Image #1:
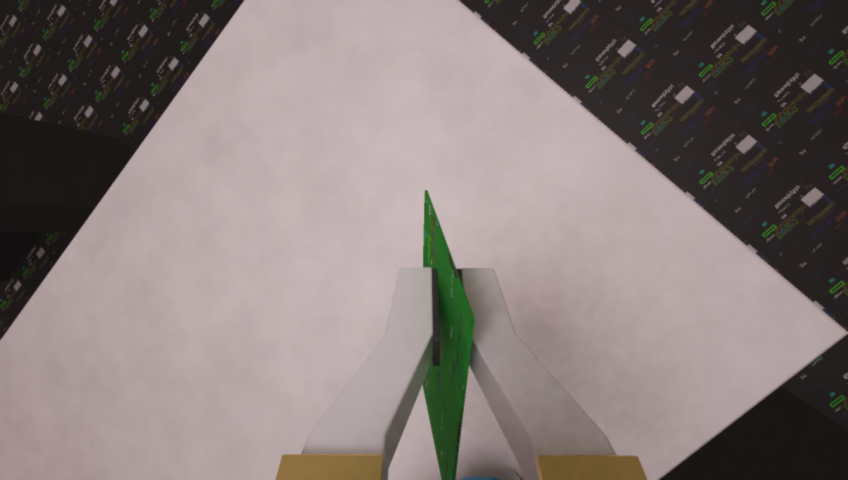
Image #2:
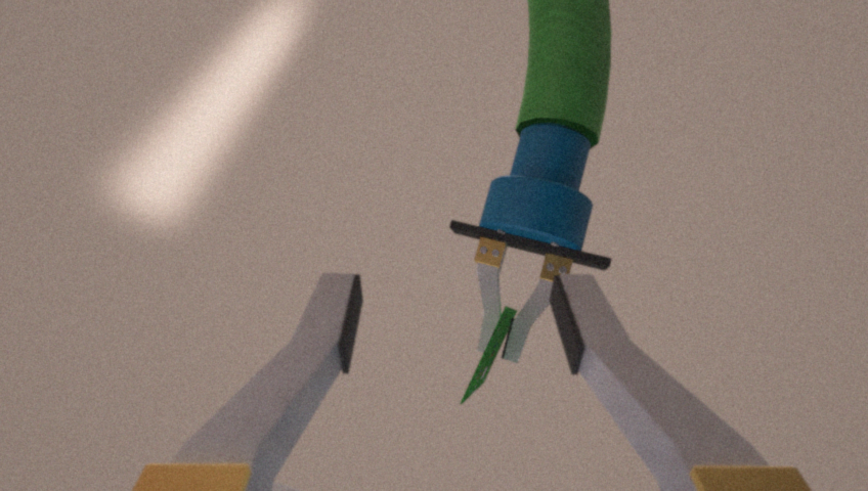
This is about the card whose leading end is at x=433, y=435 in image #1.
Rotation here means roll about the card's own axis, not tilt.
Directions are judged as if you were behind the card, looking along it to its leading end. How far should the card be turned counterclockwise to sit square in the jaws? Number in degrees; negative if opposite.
-10.0
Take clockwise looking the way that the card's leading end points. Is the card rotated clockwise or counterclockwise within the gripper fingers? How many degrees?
10.0° counterclockwise
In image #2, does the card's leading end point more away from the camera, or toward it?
toward
